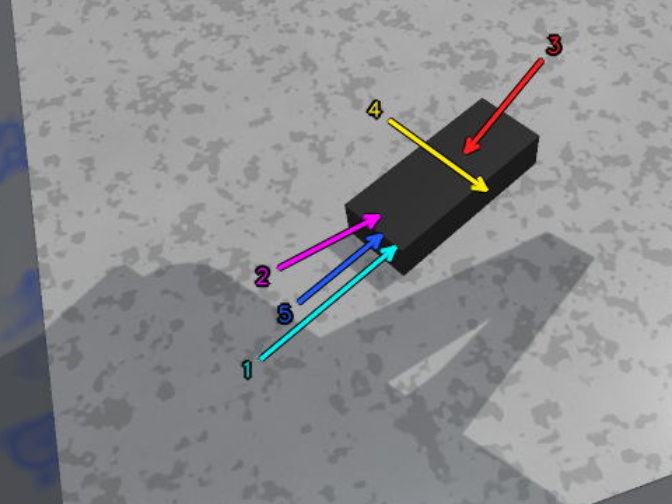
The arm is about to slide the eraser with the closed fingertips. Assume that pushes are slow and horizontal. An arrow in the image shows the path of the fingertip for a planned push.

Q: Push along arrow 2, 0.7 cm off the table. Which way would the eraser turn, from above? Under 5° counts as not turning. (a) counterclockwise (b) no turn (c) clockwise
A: b
